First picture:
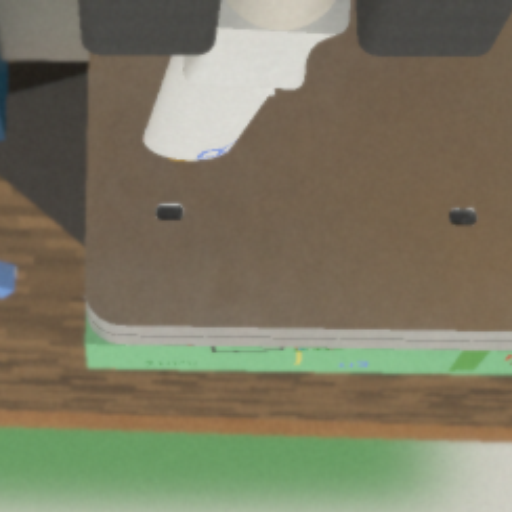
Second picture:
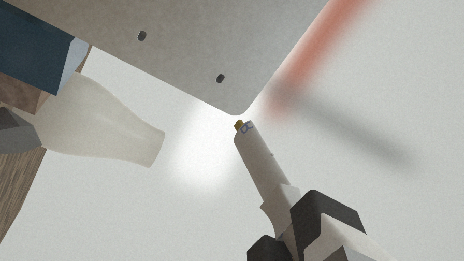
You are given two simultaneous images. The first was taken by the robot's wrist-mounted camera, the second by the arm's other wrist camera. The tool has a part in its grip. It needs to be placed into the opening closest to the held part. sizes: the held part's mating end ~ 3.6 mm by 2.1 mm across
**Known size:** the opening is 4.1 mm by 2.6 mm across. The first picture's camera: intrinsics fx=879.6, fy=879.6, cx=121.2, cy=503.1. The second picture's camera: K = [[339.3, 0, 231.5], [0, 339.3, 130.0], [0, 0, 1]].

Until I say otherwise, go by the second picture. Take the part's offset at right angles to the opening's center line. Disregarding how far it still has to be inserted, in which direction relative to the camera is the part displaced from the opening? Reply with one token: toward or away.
away
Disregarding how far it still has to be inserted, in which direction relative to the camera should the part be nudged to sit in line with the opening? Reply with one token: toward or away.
toward
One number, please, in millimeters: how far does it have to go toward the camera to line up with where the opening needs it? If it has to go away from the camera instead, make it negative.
+4.1 mm
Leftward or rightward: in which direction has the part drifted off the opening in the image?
Rightward
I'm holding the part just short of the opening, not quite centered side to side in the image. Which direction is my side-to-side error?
Rightward.
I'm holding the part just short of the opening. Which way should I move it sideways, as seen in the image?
Left.
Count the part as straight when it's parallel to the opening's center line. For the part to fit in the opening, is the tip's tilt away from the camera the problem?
No
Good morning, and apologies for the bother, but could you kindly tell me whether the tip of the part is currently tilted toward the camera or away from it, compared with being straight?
Toward
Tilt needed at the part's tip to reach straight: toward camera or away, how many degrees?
Away, 6°
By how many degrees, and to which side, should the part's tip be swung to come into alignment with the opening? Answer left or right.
13 degrees, right
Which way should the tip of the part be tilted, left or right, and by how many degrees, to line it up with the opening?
Right, 13 degrees
